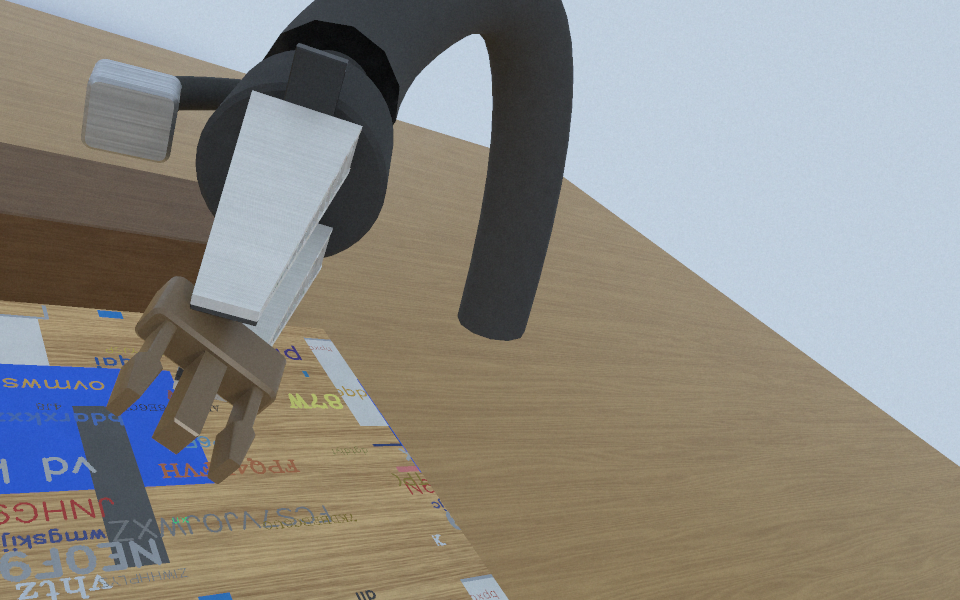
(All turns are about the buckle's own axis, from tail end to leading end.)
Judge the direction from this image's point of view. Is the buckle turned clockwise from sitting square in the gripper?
yes

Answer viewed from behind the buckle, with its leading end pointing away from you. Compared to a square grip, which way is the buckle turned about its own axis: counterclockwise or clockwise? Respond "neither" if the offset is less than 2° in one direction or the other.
counterclockwise
